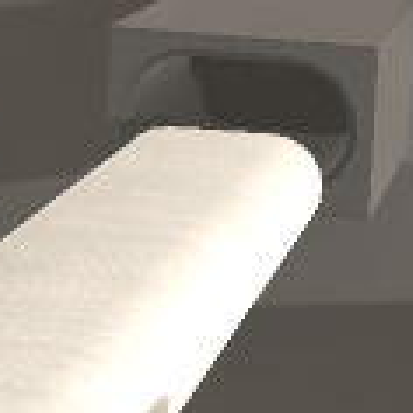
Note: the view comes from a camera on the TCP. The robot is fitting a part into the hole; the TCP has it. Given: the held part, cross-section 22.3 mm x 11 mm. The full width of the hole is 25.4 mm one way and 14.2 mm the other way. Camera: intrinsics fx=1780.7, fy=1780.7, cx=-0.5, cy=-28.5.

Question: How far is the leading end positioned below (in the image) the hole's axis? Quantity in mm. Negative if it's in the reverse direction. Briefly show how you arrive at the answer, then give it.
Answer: Leading end at (221, 178), hole at (236, 121)
Gap along the axis ≈ 8.2 mm
Pushed straight in, it lands at (235, 163)
Its miss has a component of 41.4 px toward the bottom of the picture
Scale that way ≈ 8.6 px/mm
Offset = 41.4 / 8.6 = 4.8 mm
So: 4.8
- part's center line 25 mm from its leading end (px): (168, 232)
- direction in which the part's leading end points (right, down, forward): [0.32, -0.10, 0.94]
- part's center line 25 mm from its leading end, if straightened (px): (168, 232)
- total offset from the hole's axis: 4.8 mm
